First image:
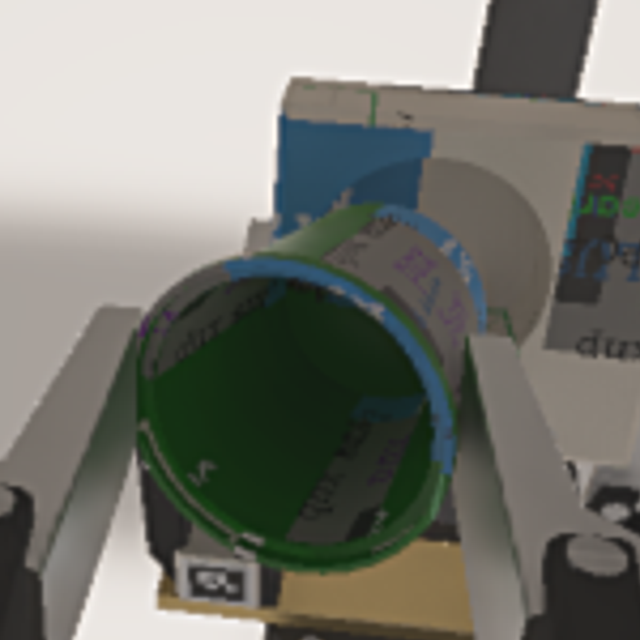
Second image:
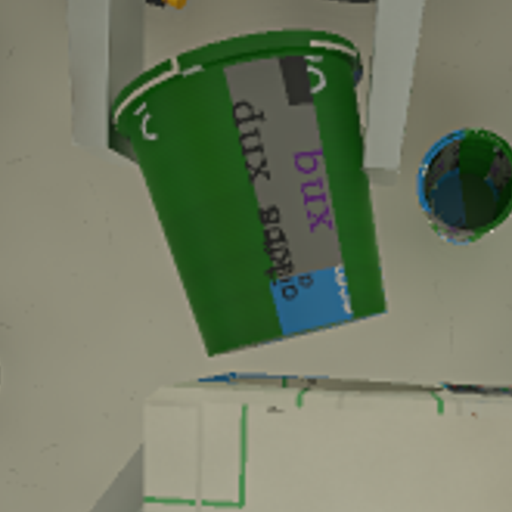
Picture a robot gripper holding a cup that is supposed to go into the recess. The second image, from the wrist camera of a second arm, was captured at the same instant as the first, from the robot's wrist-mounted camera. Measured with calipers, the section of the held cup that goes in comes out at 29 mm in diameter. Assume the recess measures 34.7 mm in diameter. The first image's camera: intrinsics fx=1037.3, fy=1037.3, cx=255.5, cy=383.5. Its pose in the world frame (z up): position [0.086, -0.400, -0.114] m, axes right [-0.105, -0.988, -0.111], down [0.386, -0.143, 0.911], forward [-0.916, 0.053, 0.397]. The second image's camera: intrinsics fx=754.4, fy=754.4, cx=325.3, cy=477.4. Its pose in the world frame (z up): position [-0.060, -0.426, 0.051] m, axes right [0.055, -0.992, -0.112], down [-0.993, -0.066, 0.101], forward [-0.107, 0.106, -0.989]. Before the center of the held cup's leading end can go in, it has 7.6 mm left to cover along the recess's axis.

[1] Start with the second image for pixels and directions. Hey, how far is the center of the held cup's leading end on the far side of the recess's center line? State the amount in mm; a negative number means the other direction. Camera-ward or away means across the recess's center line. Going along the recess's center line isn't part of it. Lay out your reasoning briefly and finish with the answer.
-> The second image: leading end at (297, 334), recess at (336, 384)
The first image: leading end at (380, 306), recess at (426, 278)
Let g be the gap along the axis, d the offset away from the second image's camera, and s the offset to the right in the second image
s ≈ -6.5 mm
In the second image it looks 7.5 mm out along the axis: 1.0 g + 0.05 d = 7.5
In the first image it looks 3.1 mm out along the axis: 0.36 g - 0.92 d + 0.13 s = 3.1
Solving: g = 7.6 mm, d = -1.3 mm
So: -1.3
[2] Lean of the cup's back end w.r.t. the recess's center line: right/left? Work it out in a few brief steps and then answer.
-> Leading end at (297, 334)
30 mm back along its center line: (249, 139)
If it were straight, that would be at (305, 132)
The difference has a component of 56.5 px left
At about 6.62 px/mm, that's 56.5 / 6.62 = 8.5 mm
Its back end leans asin(8.5 / 30) = 16° that way, so its leading end points right
So: left
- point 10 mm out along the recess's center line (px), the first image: (429, 305)
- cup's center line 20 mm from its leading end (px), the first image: (331, 364)
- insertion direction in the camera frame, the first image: [0.11, -0.45, 0.89]
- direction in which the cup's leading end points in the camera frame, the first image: [0.39, -0.41, 0.82]
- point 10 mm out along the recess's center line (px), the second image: (339, 321)
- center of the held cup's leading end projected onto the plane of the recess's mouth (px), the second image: (295, 382)
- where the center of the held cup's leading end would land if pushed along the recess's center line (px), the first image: (380, 286)
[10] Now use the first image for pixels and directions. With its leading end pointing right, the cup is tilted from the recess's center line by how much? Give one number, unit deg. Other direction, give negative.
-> 16
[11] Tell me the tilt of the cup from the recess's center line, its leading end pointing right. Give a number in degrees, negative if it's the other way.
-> 16
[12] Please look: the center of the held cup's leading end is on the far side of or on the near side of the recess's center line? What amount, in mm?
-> 0.8 mm to the far side
